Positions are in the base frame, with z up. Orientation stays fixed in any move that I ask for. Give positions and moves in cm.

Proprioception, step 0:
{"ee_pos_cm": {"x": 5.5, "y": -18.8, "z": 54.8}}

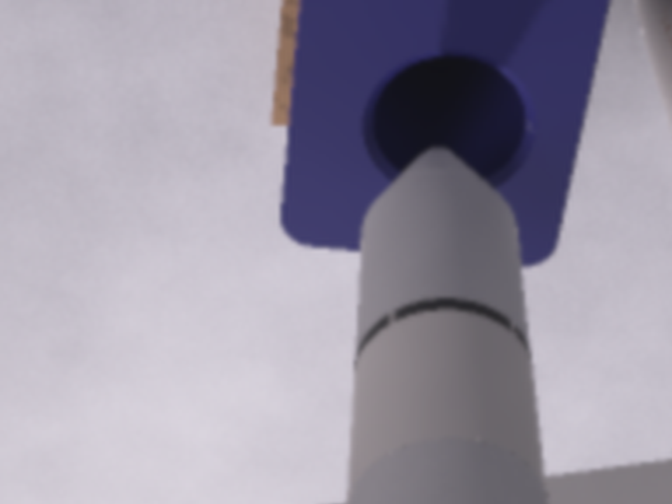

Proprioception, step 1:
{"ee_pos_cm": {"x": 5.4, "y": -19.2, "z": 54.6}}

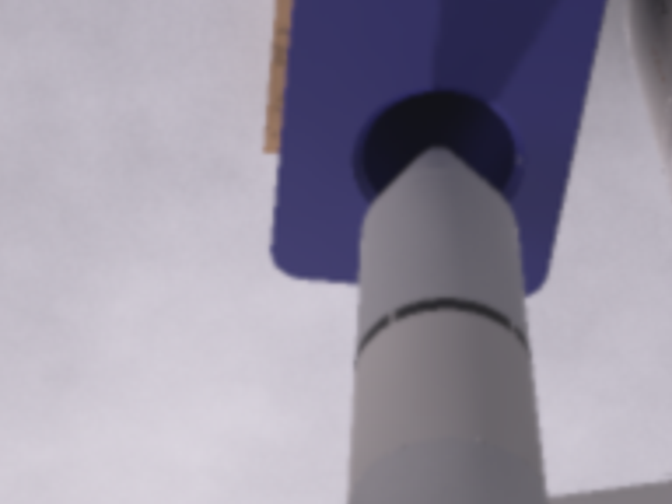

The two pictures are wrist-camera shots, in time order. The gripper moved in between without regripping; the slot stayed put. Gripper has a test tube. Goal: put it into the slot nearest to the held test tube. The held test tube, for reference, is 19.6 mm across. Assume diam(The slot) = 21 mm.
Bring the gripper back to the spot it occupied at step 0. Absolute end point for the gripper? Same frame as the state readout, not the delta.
{"x": 5.5, "y": -18.8, "z": 54.8}

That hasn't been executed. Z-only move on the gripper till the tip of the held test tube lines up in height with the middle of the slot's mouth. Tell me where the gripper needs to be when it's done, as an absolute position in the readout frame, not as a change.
{"x": 5.4, "y": -19.2, "z": 54.6}
